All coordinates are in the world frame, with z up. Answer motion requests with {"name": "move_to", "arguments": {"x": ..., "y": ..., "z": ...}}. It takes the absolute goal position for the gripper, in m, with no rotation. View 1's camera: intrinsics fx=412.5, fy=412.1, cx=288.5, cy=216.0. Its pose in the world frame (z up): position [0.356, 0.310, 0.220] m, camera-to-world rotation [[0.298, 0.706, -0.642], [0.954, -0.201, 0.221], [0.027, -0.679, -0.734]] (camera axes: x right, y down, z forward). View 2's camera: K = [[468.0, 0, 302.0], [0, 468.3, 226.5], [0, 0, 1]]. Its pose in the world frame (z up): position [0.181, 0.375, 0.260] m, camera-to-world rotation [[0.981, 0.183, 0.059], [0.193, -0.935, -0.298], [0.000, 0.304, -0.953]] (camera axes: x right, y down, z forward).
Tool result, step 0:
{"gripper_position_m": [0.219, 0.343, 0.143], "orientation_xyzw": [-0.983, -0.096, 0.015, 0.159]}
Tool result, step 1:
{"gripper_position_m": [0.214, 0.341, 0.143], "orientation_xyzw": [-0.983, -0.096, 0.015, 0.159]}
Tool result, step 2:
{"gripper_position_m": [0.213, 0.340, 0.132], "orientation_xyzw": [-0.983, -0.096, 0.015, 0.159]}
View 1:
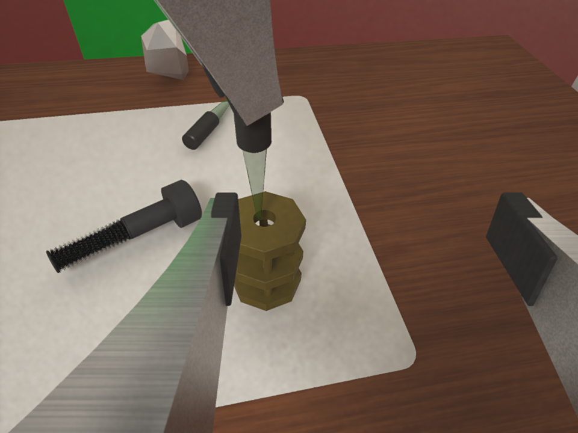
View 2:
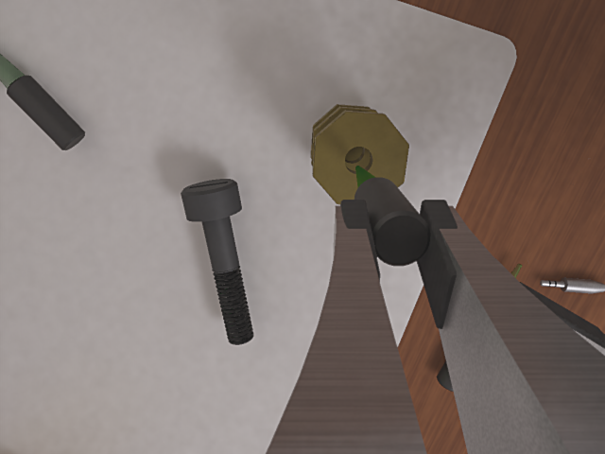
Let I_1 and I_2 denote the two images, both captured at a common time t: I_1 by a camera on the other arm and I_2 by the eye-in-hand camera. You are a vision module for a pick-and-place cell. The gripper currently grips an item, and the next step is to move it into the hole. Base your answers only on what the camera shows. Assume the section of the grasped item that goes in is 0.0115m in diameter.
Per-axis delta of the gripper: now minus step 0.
[-0.006, -0.003, -0.011]
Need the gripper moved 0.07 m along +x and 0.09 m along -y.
{"name": "move_to", "arguments": {"x": 0.283, "y": 0.250, "z": 0.132}}
